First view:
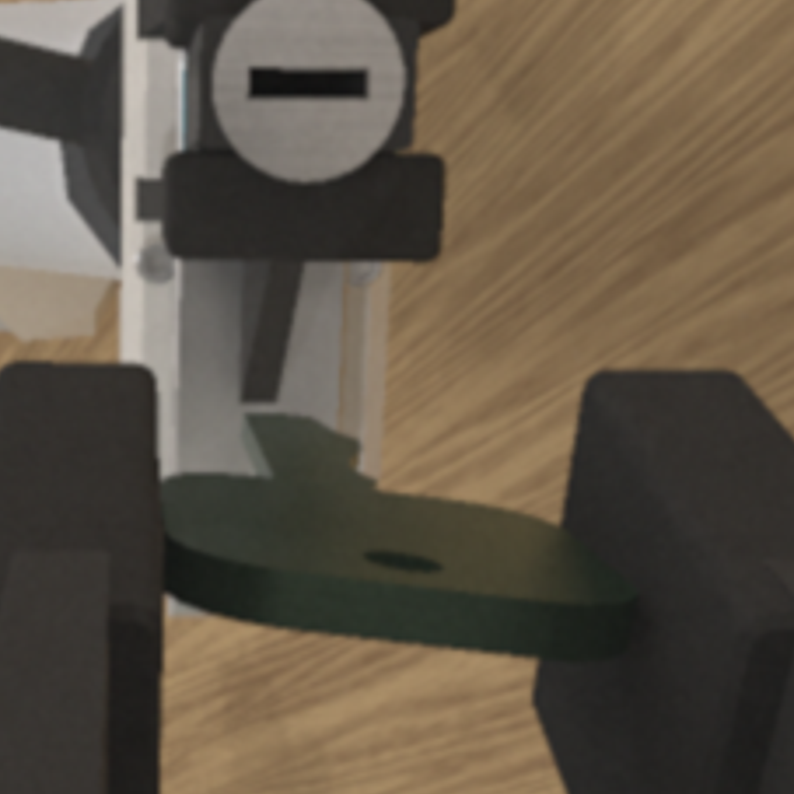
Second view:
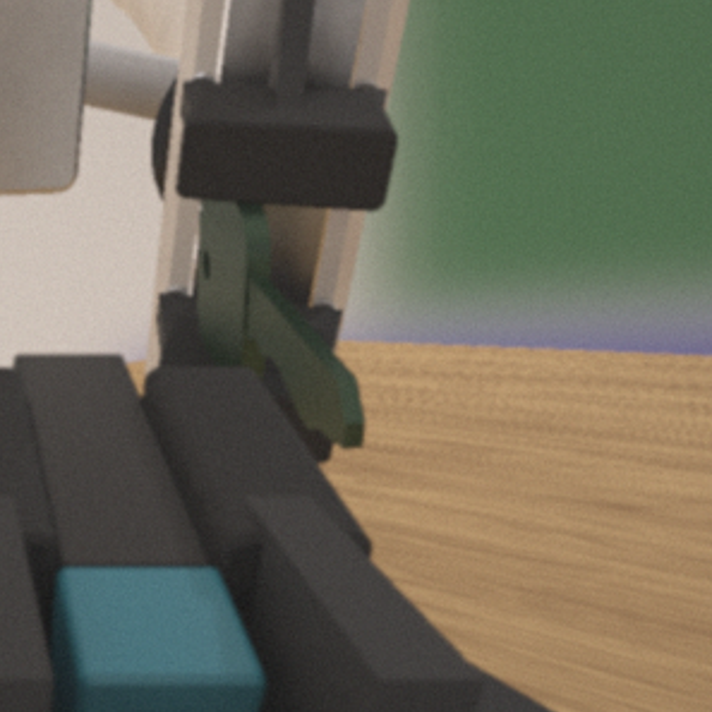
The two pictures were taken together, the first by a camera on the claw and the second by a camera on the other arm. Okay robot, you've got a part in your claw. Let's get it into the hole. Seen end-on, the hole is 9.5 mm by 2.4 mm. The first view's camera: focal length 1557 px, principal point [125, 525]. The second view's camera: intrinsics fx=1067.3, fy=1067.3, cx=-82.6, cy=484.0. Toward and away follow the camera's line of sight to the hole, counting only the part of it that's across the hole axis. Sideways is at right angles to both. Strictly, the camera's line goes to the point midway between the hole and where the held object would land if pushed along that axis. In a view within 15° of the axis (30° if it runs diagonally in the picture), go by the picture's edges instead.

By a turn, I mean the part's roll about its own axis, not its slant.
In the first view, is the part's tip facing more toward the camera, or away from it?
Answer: Away
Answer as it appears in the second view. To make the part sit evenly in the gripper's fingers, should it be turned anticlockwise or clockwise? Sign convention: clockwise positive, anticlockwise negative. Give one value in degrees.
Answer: 6
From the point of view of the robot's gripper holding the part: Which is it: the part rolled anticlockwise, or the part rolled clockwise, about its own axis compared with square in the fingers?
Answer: Clockwise
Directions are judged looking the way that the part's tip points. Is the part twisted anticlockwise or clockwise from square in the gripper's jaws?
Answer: Clockwise
